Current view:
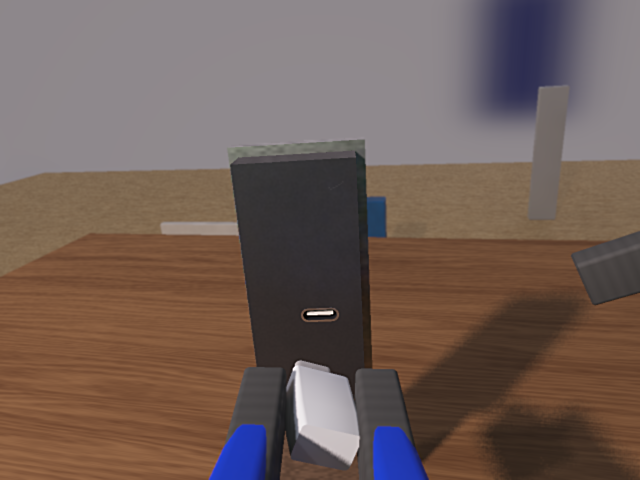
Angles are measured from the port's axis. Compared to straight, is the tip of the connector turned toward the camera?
No

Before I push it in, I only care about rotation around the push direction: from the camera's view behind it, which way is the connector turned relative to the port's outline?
Clockwise

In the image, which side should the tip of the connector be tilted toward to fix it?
Right

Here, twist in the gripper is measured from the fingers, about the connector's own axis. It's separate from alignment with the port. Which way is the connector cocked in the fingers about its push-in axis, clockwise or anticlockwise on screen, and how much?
clockwise, 19°

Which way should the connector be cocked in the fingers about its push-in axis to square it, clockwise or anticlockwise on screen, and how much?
anticlockwise, 19°

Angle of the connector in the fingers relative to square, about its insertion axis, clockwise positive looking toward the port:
+19°

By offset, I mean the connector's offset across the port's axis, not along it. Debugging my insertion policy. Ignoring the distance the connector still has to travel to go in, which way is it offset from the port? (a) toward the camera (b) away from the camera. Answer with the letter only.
b

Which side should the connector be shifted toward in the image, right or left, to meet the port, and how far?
Right, 0.6 mm

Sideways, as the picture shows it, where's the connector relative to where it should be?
Too far left
